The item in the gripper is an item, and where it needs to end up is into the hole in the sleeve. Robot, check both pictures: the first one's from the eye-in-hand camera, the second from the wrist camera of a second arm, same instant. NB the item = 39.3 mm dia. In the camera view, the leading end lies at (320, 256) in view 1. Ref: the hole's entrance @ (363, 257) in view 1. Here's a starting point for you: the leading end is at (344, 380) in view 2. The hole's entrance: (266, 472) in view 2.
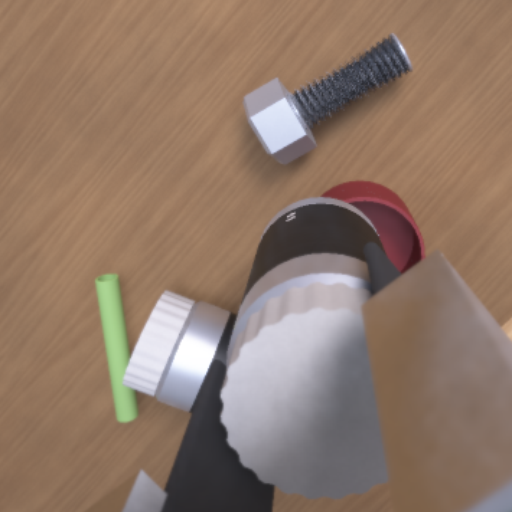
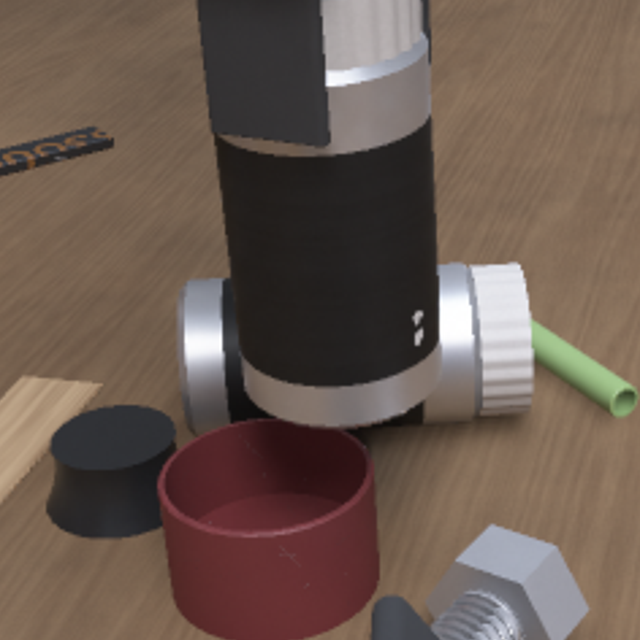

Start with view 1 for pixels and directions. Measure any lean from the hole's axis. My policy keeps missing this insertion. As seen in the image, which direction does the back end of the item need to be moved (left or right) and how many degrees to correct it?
Left, 1.6 degrees
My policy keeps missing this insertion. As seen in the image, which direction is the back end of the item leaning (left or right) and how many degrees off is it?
Right, 1.6 degrees
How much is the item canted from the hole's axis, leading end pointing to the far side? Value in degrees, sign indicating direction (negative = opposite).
1.4
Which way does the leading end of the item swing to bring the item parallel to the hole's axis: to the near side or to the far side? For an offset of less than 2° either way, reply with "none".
none
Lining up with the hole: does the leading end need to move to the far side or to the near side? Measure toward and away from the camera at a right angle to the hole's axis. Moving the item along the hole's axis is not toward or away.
far side
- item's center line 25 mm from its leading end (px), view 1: (321, 285)
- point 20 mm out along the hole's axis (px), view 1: (367, 278)
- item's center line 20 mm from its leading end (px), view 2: (336, 291)
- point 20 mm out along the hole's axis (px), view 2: (257, 388)
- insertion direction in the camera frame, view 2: [0.03, 0.88, 0.47]
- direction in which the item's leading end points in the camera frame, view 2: [0.04, 0.87, 0.50]
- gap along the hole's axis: 21 mm
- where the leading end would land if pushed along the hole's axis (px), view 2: (350, 470)
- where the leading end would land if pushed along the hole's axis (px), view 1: (320, 235)
